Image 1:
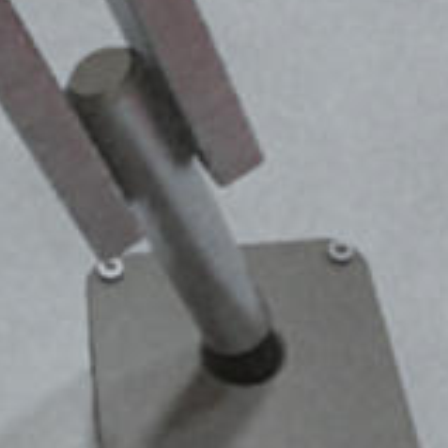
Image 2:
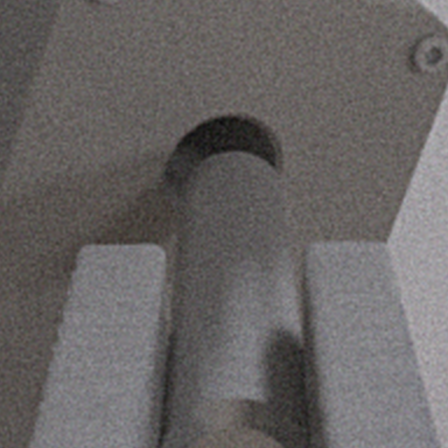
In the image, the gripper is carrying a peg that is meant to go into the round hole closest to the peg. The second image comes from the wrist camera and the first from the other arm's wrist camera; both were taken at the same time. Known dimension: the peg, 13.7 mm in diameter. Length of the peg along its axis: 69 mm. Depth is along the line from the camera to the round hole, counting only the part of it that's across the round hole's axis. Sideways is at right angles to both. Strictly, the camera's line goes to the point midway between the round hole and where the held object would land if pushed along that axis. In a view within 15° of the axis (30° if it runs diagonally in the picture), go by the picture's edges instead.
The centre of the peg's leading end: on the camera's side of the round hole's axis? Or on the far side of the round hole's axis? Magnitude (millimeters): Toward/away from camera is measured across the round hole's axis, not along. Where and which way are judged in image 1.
Camera's side, 0.3 mm
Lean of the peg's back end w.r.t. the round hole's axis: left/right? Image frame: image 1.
Left
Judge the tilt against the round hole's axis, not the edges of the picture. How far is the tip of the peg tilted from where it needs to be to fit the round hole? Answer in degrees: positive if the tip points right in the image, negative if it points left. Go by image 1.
+21°
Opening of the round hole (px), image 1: [242, 351]
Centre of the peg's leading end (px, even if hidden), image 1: [239, 329]
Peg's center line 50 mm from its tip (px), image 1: [144, 153]
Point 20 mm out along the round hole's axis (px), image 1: [249, 284]
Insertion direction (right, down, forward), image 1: [0.05, 0.62, 0.78]
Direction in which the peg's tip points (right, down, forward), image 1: [0.41, 0.57, 0.71]
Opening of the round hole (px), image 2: [222, 173]
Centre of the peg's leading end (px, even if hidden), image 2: [233, 197]
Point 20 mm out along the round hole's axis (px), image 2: [276, 246]
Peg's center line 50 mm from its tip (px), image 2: [234, 377]
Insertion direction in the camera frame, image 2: [-0.37, -0.33, 0.87]
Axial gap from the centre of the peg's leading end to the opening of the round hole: 6.9 mm
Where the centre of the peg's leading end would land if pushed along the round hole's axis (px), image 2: [216, 173]
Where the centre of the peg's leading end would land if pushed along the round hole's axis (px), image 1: [237, 351]
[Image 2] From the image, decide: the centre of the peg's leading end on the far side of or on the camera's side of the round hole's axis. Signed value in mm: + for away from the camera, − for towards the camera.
-0.7
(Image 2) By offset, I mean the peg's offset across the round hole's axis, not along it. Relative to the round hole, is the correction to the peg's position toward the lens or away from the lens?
Away from the lens
